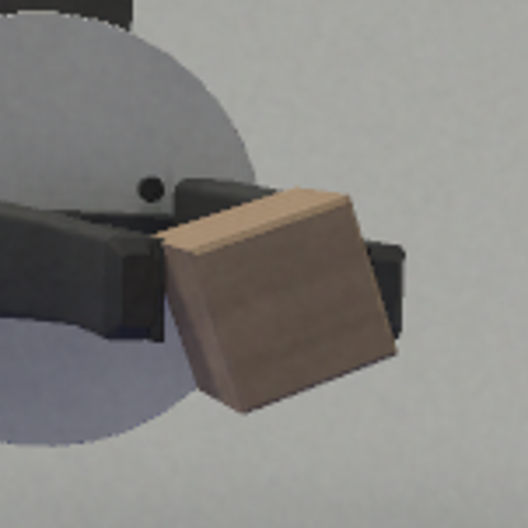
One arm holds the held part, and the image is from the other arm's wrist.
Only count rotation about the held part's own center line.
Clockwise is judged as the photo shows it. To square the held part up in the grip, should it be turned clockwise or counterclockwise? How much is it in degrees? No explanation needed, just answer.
21° clockwise
